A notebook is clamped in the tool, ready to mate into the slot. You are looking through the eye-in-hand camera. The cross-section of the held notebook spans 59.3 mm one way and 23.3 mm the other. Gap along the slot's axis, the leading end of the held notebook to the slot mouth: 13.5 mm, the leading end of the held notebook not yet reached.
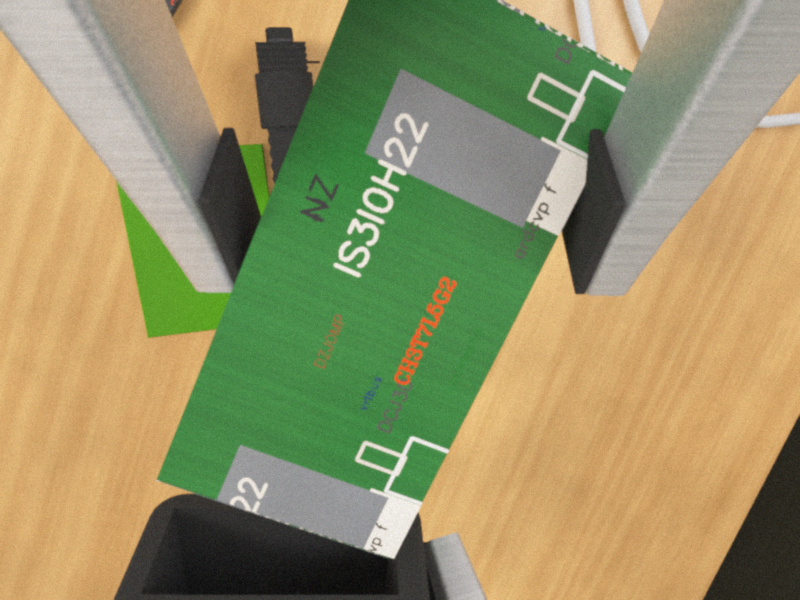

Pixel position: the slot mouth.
x=280, y=548
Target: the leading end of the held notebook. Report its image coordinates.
x=284, y=495
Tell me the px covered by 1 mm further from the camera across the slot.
3.3
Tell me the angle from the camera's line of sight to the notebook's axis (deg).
57
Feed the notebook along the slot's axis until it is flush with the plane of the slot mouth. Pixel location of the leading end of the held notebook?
x=285, y=531
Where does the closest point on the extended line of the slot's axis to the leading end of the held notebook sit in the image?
x=279, y=512
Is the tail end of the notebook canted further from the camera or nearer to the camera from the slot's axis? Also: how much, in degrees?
11 deg further
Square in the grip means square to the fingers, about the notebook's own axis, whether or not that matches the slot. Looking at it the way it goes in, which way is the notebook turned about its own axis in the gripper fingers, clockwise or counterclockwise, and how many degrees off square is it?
6° counterclockwise
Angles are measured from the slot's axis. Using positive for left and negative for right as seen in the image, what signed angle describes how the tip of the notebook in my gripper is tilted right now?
22°
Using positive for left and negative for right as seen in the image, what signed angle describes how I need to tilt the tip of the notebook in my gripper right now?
-22°
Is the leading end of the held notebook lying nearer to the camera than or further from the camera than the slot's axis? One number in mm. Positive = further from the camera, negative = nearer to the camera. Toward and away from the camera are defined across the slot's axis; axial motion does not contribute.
5.4
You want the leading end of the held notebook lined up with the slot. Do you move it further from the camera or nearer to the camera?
nearer
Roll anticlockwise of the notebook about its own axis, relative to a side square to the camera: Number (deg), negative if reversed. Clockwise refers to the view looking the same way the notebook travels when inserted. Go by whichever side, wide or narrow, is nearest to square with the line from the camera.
7
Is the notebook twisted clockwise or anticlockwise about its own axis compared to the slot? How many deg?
2 deg clockwise
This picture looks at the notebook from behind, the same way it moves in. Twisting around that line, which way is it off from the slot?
Clockwise.
